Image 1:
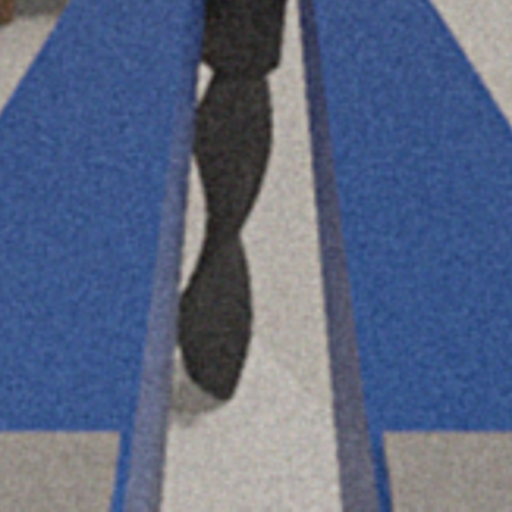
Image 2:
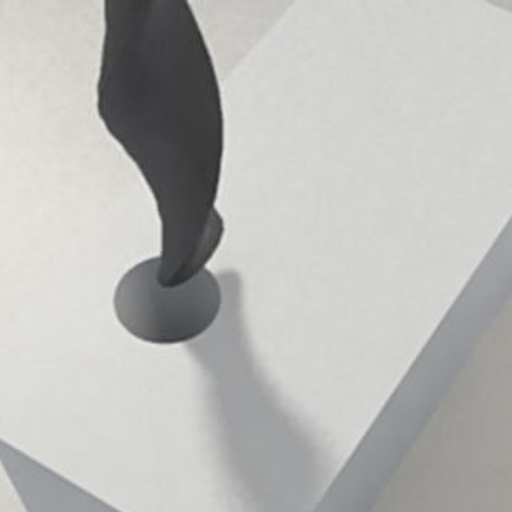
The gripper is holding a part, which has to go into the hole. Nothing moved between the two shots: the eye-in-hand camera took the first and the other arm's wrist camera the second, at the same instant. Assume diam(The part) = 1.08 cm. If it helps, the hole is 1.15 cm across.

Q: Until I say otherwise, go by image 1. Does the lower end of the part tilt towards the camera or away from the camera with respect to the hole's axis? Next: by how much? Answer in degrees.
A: Towards, 3°
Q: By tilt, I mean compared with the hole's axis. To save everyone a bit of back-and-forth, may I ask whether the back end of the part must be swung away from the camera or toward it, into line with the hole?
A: Toward
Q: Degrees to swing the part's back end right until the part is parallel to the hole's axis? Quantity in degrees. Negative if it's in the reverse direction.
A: -3
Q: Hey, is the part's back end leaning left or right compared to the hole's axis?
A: Right
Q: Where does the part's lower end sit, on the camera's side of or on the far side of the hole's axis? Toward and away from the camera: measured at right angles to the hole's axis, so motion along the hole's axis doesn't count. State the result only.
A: Camera's side
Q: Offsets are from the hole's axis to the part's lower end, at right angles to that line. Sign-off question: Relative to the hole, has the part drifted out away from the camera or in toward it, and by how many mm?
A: In toward the camera, 4 mm
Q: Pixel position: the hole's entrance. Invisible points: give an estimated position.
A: (195,383)
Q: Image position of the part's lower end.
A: (207,376)
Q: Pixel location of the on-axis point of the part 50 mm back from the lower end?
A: (242,25)
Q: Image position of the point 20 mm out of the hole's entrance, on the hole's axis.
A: (200,256)
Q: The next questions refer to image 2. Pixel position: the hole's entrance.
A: (167,298)
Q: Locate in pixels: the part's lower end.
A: (190,250)
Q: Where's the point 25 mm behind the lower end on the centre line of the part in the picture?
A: (149,55)
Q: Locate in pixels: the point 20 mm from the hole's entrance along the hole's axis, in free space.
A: (147,168)
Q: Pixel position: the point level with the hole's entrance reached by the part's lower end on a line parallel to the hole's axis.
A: (193,275)
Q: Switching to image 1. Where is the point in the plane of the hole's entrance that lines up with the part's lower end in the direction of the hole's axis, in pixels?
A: (206,403)
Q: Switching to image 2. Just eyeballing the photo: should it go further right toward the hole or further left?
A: It should go further left.
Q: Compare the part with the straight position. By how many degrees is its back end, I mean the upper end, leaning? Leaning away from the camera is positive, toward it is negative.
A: +2°
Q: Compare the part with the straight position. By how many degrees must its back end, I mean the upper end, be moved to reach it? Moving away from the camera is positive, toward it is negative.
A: -2°
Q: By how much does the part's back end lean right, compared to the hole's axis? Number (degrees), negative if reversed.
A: -4
